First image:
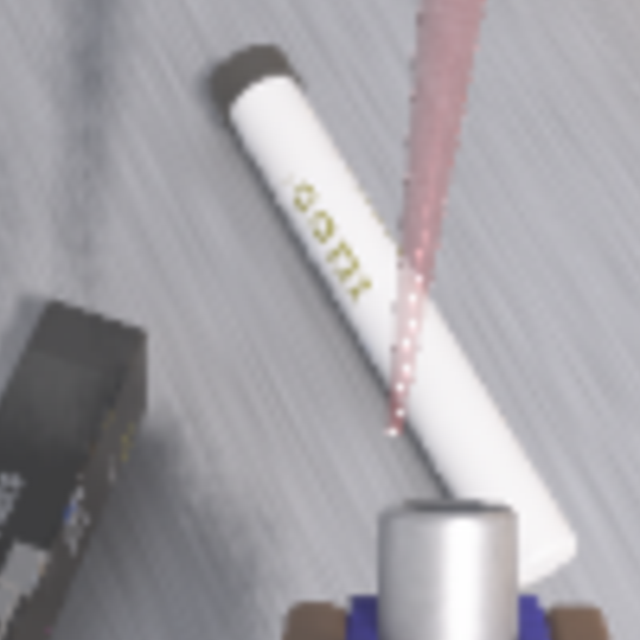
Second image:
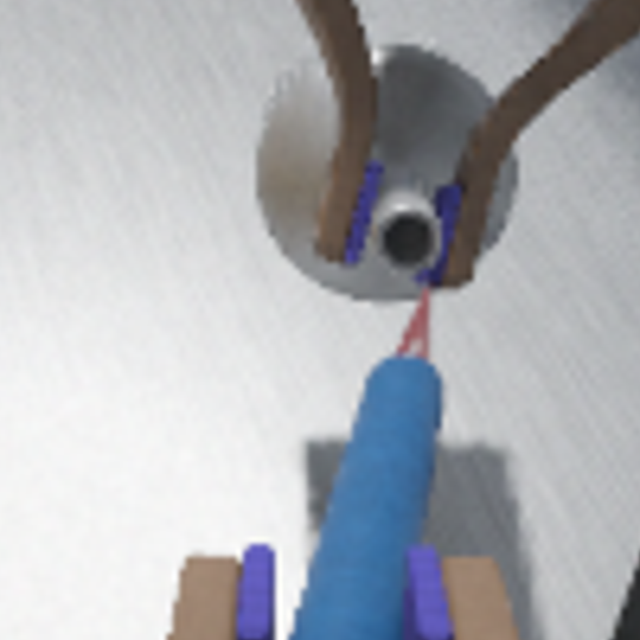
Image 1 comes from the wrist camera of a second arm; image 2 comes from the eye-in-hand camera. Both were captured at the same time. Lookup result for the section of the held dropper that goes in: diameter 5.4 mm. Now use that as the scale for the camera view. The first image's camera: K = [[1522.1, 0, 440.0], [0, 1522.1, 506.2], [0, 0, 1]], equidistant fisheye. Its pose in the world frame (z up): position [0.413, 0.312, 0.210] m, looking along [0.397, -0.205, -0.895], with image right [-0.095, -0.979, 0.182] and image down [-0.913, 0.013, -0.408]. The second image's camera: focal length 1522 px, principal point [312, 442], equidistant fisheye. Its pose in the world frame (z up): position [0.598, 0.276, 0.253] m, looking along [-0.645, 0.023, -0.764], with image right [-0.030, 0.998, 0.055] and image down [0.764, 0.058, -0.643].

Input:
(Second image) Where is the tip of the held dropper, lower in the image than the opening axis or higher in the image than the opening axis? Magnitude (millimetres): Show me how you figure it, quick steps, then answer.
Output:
Leading end at [427, 292], opening at [407, 240]
Gap along the axis ≈ 4.2 mm
Pushed straight in, it lands at [424, 285]
Its miss has a component of 44.6 px toward the bottom of the picture
Scale that way ≈ 7.55 px/mm
Offset = 44.6 / 7.55 = 5.9 mm
Final answer: 5.9 mm lower

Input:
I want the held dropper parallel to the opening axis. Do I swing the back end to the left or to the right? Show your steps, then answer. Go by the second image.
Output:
Leading end at [427, 292]
50 mm back along its center line: [395, 433]
If it were straight, that would be at [466, 414]
The difference has a component of 69.7 px to the left
At about 10.39 px/mm, that's 69.7 / 10.39 = 6.7 mm
Its back end leans asin(6.7 / 50) = 8° that way, so its leading end points to the right
Final answer: Right

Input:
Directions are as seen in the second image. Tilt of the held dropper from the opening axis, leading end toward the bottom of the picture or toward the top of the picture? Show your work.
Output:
Leading end at [427, 292]
50 mm back along its center line: [395, 433]
If it were straight, that would be at [466, 414]
The difference has a component of 20.9 px toward the bottom of the picture
At about 9.9 px/mm, that's 20.9 / 9.9 = 2.1 mm
Its back end leans asin(2.1 / 50) = 2° that way, so its leading end points toward the top of the picture
Final answer: Up
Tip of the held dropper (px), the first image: [393, 435]
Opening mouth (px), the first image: [448, 506]
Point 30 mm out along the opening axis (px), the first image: [453, 45]
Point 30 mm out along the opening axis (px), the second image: [424, 294]
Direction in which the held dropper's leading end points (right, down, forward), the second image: [0.13, -0.36, 0.92]
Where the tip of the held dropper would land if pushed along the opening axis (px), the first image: [392, 497]
